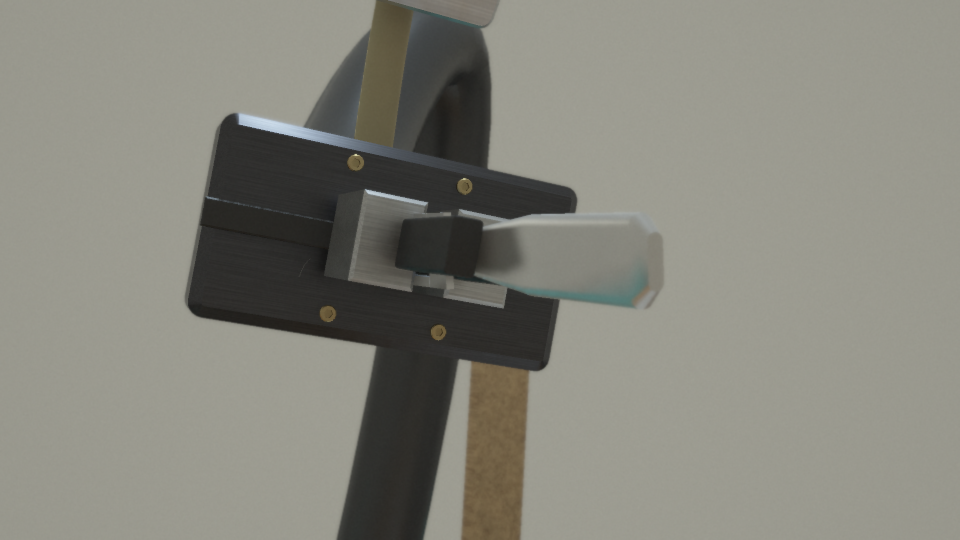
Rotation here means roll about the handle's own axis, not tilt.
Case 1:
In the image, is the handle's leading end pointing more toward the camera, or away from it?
toward
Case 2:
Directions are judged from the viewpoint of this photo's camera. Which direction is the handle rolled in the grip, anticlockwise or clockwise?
anticlockwise
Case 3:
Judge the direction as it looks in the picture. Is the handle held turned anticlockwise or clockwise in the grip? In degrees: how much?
13 degrees anticlockwise
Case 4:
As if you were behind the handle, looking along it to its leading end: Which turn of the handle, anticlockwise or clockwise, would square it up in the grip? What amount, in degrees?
13 degrees anticlockwise
